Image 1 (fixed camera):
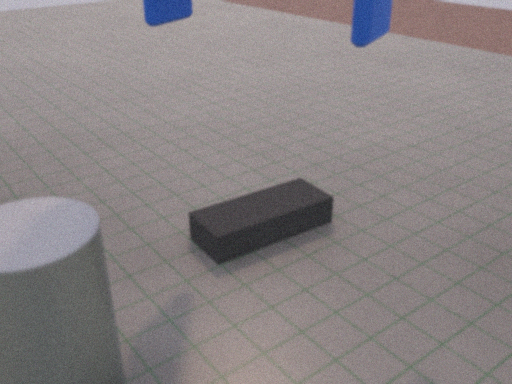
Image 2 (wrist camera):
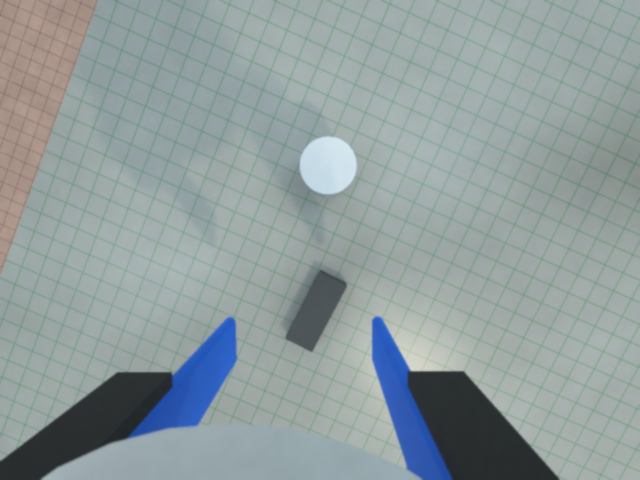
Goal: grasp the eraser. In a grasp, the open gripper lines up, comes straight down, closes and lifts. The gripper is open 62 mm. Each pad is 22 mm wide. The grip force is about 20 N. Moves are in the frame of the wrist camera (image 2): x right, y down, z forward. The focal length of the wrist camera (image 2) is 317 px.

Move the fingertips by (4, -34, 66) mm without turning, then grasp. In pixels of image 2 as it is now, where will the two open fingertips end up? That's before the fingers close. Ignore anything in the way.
(268, 257) and (360, 257)

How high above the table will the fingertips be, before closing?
6 mm

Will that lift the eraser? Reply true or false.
false

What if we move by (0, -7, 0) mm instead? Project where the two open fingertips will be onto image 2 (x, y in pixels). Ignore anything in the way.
(237, 325) and (371, 324)

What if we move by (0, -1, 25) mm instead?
(248, 322) and (364, 322)

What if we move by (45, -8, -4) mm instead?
(335, 325) and (474, 325)
